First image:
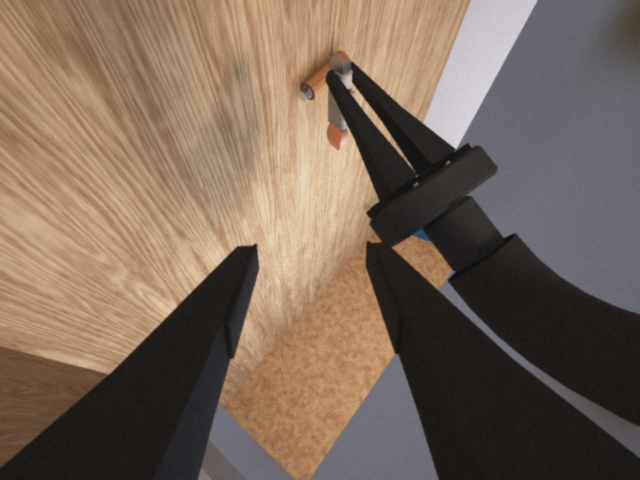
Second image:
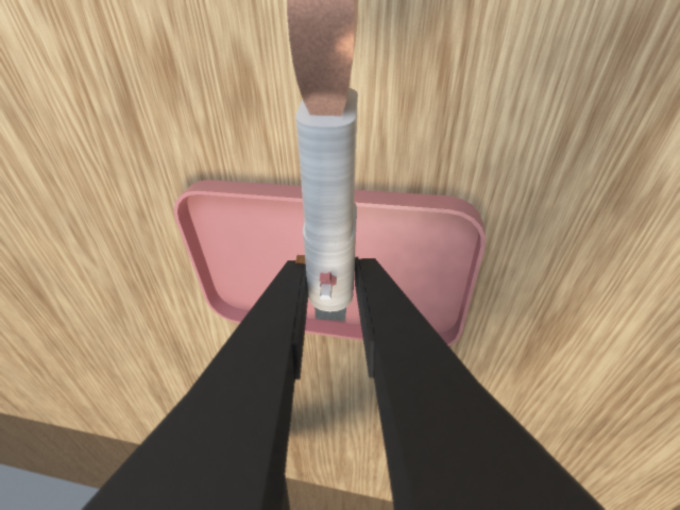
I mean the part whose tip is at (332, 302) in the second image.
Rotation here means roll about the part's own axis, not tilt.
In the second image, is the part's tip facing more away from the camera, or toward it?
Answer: Away
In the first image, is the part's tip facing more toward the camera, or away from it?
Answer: Toward
